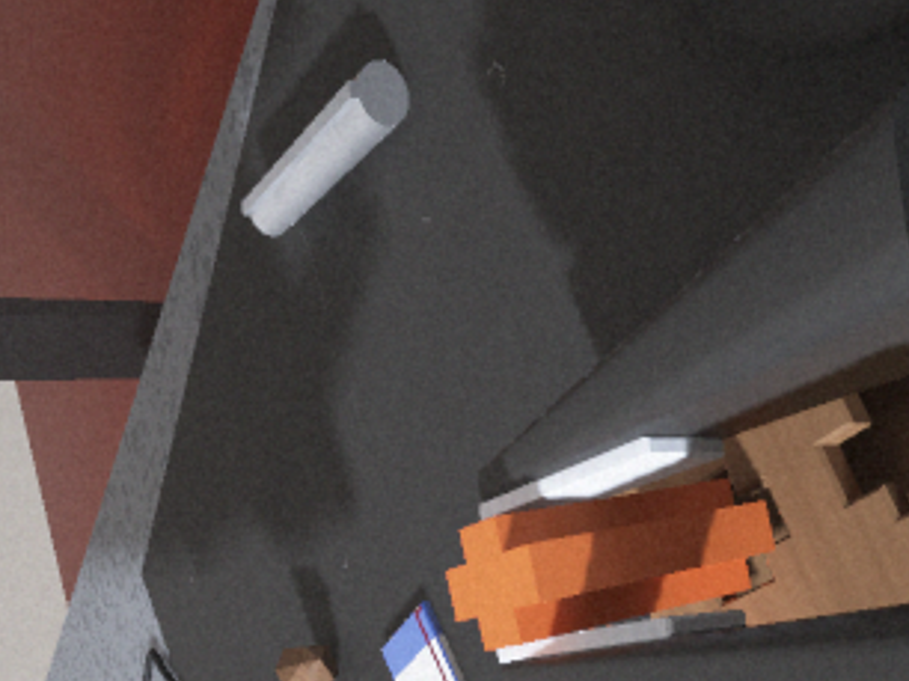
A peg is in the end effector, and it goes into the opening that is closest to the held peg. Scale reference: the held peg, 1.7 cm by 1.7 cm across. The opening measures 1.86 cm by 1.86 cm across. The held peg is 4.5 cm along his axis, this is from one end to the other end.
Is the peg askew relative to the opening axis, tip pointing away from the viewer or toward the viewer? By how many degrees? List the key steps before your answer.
If it were straight, the peg would be seen about 37° from end-on
It's seen about 37° from end-on
Its back end leans 37 - 37 = 0°
Final answer: 0 degrees
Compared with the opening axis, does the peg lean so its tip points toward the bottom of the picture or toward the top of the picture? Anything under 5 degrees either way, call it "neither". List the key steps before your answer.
Tip at (718, 539)
30 mm back along its center line: (573, 568)
If it were straight, that would be at (571, 557)
The difference has a component of 11.7 px toward the bottom of the picture
At about 7.14 px/mm, that's 11.7 / 7.14 = 1.6 mm
Its back end leans asin(1.6 / 30) = 3° that way, so its tip points toward the top of the picture
Final answer: neither
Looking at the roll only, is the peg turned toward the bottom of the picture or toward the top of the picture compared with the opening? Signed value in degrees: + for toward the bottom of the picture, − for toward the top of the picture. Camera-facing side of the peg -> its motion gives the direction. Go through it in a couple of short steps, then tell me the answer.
Across its tip, its midline runs from (706, 484) to (729, 592)
Matched to the opening, that would run from (695, 490) to (741, 588)
So it's rolled about 15° toward the bottom of the picture
Final answer: 15
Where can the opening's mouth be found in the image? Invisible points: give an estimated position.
(721, 537)
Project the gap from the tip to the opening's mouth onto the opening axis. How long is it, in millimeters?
1.7 mm
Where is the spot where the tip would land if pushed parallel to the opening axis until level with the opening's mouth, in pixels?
(725, 538)
